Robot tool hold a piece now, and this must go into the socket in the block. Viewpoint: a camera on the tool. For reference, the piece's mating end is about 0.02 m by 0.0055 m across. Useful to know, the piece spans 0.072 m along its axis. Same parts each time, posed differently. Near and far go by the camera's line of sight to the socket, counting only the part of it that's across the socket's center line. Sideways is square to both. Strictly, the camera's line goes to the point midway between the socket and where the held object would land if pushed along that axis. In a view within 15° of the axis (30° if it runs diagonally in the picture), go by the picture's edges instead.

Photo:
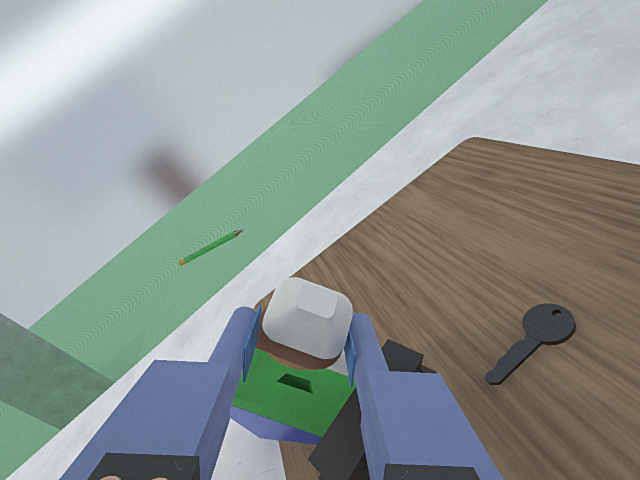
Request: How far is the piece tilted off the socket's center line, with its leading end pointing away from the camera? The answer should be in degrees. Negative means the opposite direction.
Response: 9
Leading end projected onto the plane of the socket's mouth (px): (288, 377)
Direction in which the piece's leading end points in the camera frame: [-0.20, 0.55, 0.81]
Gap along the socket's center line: 21.5 mm

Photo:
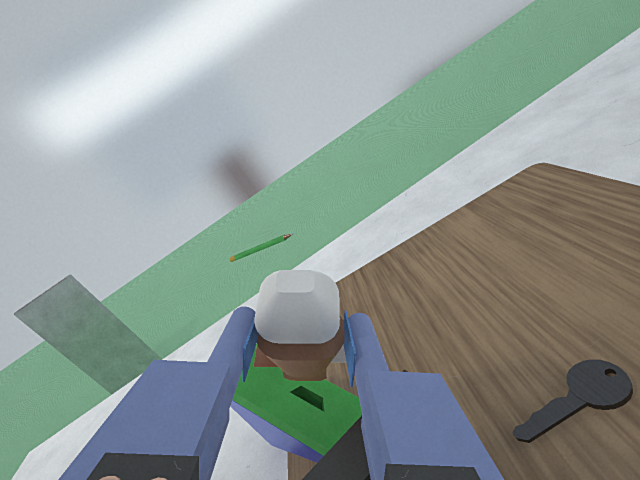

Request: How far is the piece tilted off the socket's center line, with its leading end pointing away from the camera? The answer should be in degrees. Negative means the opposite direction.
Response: -2
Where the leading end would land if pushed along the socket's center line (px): (305, 394)
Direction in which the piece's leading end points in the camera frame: [0.02, 0.72, 0.70]
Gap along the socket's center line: 22.6 mm

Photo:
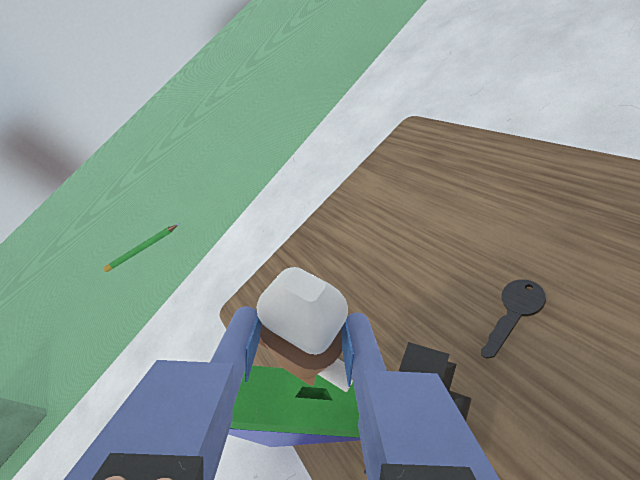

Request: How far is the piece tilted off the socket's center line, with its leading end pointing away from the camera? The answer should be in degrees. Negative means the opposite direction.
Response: -2
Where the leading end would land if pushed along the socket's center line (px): (292, 390)
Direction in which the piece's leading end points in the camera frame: [-0.07, 0.68, 0.73]
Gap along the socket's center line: 27.3 mm

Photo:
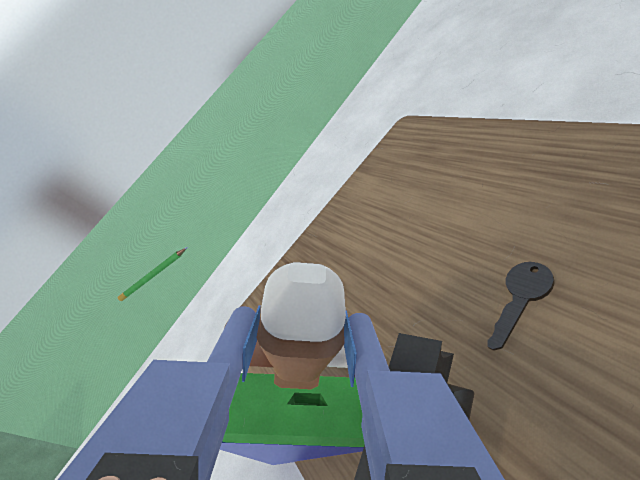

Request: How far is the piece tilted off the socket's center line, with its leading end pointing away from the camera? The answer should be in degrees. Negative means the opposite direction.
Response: -8
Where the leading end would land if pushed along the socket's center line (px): (295, 398)
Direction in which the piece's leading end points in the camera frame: [-0.09, 0.78, 0.62]
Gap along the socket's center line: 17.9 mm

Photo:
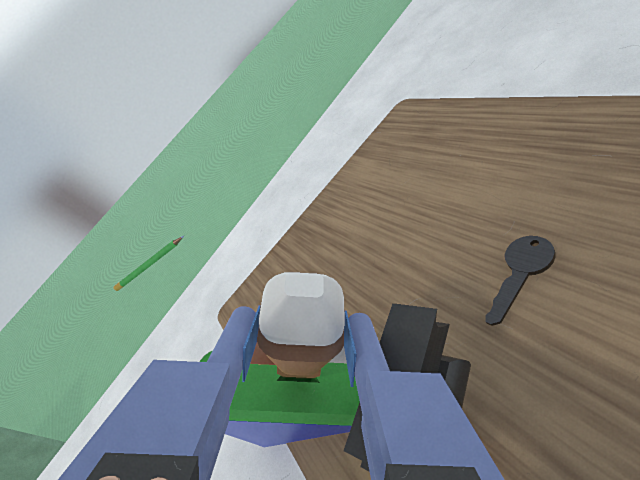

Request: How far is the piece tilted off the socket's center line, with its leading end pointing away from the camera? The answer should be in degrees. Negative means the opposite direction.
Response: 0
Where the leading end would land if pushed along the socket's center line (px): (298, 375)
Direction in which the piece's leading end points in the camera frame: [-0.07, 0.68, 0.73]
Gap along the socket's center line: 2.8 mm

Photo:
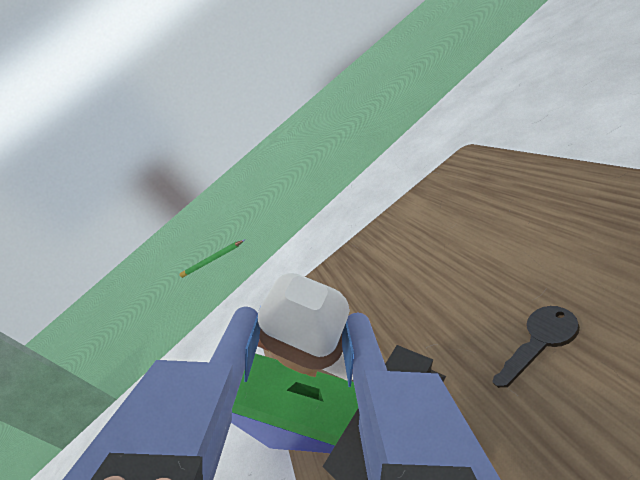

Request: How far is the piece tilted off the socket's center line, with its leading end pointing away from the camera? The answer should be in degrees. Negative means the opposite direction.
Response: 6
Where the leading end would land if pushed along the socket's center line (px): (297, 387)
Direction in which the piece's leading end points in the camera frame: [-0.09, 0.62, 0.78]
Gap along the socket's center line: 25.8 mm

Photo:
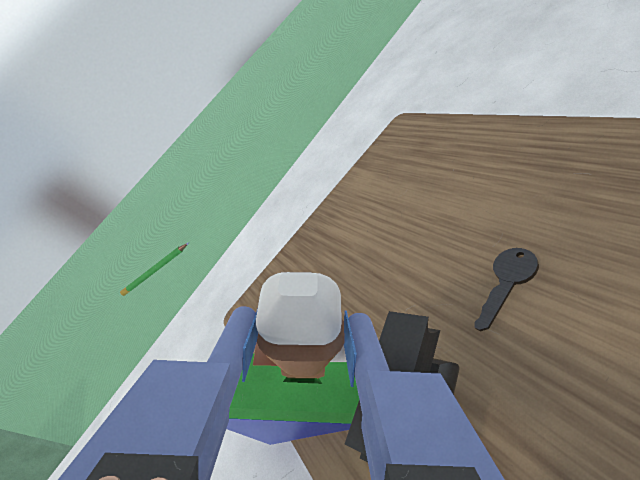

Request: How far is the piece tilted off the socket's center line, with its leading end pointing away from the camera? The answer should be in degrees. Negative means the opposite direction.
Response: 0
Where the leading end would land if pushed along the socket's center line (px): (302, 388)
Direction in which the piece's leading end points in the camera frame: [-0.01, 0.69, 0.72]
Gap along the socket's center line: 17.9 mm

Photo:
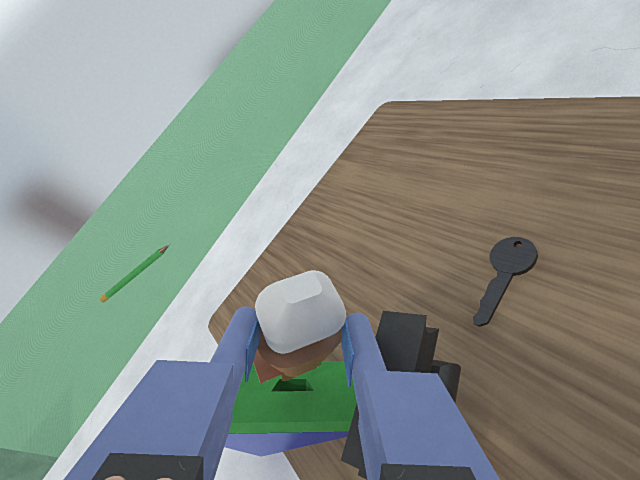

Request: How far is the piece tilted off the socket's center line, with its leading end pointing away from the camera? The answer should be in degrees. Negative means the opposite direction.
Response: 2
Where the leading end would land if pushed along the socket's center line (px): (299, 376)
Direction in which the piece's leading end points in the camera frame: [-0.05, 0.66, 0.75]
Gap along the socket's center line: 7.2 mm
